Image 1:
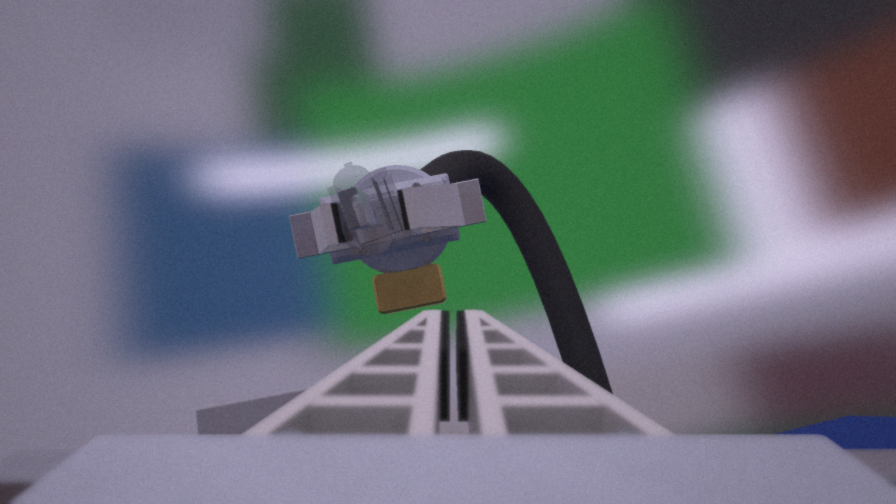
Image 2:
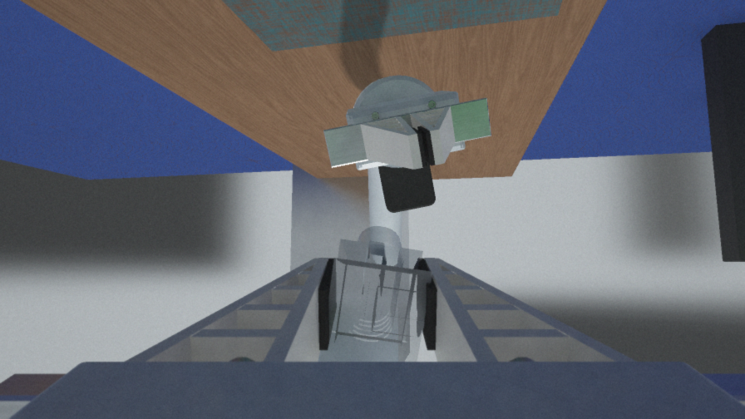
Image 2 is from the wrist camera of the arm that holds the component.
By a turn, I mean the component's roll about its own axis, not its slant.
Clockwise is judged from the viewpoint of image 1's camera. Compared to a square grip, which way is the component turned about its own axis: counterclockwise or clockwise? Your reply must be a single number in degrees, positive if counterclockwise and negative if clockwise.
8
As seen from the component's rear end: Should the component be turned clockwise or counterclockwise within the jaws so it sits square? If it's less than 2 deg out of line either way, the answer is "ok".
Counterclockwise
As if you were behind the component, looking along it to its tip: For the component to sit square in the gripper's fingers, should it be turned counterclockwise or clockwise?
Counterclockwise
